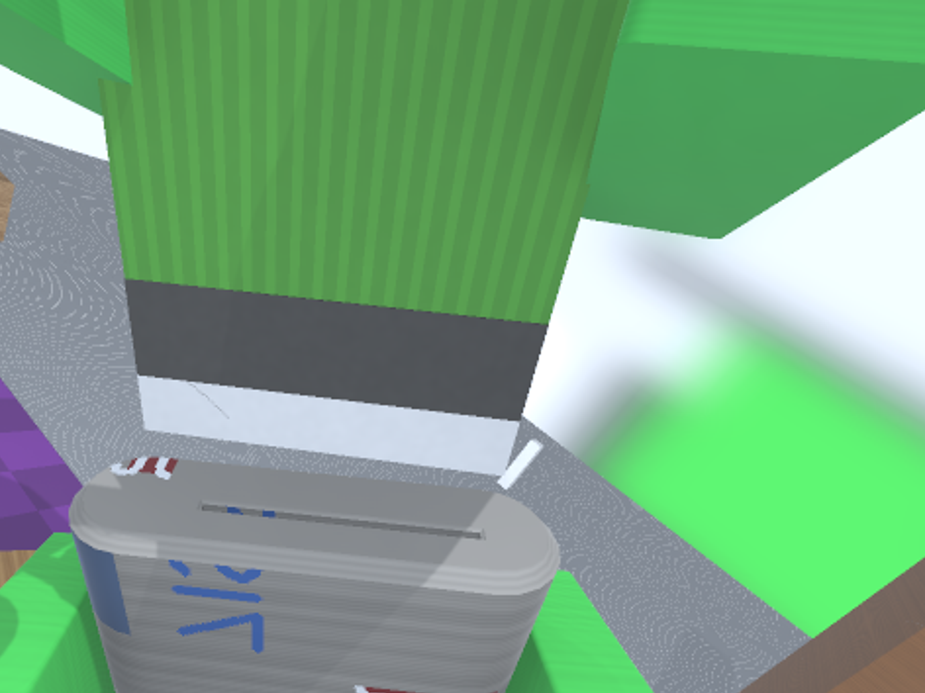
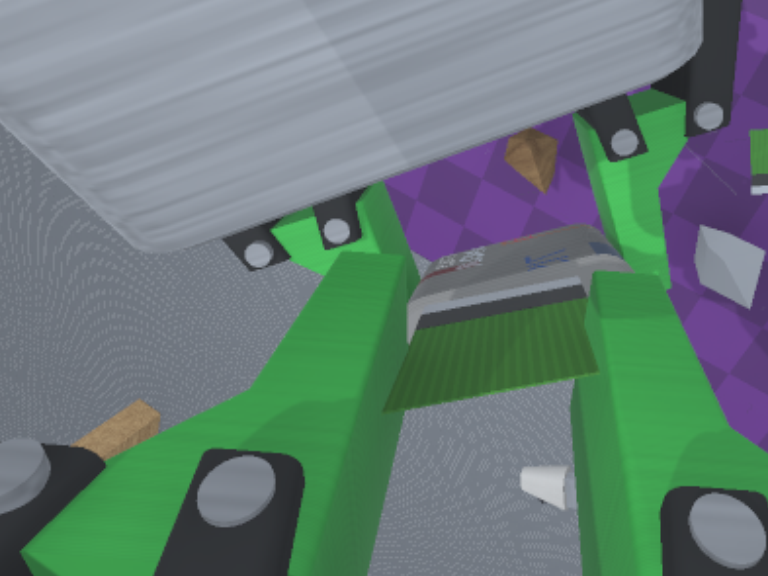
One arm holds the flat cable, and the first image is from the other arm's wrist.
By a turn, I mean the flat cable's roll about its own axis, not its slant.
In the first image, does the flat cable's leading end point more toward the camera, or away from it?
Away
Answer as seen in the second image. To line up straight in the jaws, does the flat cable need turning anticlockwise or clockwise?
Clockwise
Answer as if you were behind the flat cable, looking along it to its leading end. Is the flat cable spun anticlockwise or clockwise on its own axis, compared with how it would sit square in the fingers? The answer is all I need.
Anticlockwise
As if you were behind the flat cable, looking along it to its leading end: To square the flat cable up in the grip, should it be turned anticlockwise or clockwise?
Clockwise
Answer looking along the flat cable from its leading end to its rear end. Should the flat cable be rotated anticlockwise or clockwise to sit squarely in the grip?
Anticlockwise
